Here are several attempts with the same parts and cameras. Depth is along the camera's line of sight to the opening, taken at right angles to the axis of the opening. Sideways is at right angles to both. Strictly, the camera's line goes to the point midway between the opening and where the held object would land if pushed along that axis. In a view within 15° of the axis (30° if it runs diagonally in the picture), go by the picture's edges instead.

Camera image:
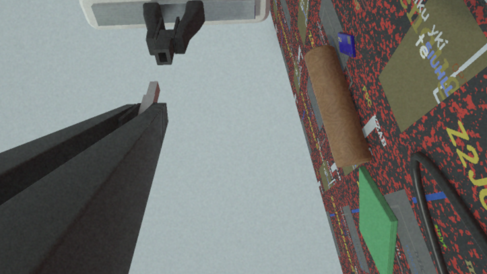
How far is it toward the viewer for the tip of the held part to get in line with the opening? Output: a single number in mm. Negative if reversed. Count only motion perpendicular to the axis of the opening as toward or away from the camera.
0.0
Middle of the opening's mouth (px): (162,57)
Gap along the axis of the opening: 27.8 mm

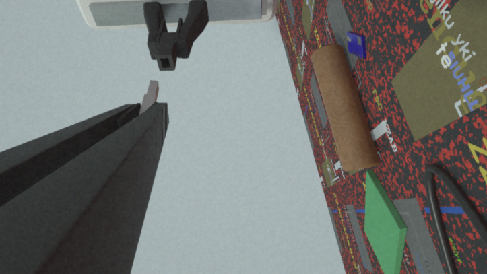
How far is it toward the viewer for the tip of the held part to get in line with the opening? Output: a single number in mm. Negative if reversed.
+3.3
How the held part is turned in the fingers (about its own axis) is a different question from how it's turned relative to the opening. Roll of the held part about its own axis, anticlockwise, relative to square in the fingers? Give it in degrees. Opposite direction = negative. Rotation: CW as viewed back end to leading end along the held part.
-9
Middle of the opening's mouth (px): (165,63)
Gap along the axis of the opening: 17.1 mm

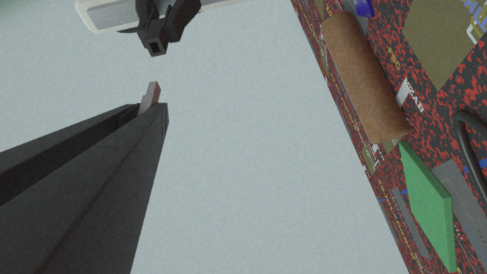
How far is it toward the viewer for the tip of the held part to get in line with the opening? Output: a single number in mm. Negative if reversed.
+9.0
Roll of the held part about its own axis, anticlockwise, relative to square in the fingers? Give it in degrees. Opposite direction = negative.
+9
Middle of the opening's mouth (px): (154,47)
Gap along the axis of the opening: 22.6 mm

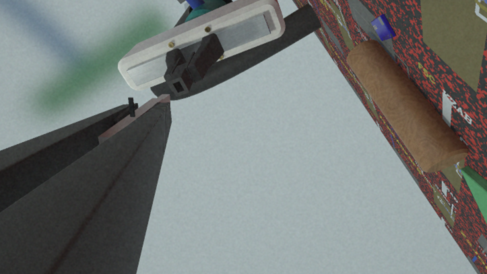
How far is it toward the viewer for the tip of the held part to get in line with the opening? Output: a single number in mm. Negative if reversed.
-1.7
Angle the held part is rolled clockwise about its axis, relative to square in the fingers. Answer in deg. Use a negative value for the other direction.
+2
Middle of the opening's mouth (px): (178,87)
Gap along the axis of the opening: 21.4 mm

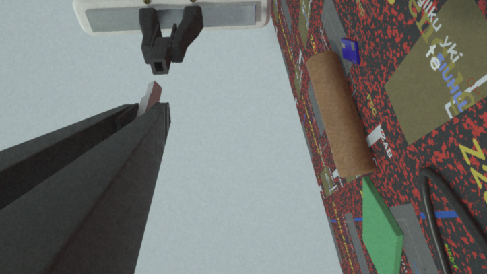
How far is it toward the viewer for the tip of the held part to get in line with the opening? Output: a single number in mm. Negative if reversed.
+0.6
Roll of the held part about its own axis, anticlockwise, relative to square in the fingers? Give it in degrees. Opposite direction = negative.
+28
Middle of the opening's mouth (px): (158,66)
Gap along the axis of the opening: 16.5 mm

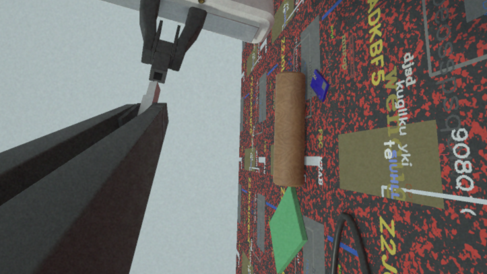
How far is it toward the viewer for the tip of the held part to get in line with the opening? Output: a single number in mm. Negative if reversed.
-4.4
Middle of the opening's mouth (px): (157,76)
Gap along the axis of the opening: 10.4 mm

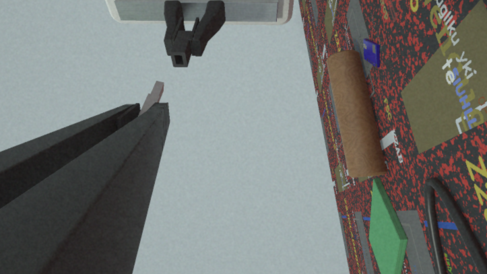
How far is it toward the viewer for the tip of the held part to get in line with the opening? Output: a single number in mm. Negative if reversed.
-0.8
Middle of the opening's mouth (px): (178,59)
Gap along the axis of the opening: 27.6 mm
